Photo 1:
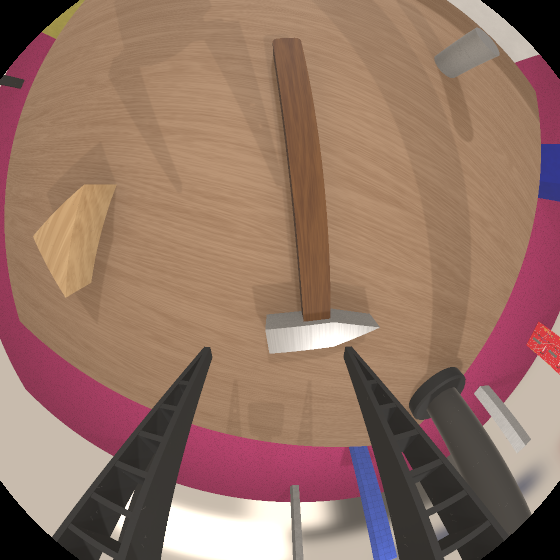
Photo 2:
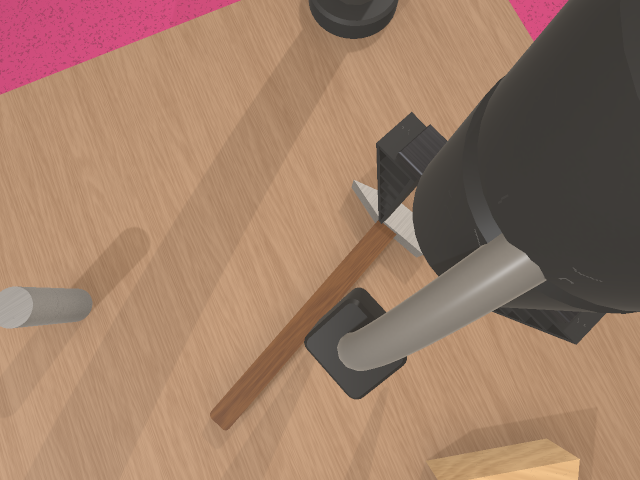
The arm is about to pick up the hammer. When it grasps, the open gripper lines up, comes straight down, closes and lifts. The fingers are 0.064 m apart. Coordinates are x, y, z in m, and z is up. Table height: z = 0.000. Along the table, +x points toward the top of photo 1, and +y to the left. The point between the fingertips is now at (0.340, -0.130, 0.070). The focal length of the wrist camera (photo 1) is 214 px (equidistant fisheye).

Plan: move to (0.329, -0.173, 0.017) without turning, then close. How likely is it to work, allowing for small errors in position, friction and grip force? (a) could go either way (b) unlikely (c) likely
a

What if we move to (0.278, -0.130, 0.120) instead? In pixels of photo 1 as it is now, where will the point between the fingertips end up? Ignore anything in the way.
(279, 494)

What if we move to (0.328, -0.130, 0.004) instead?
(277, 311)
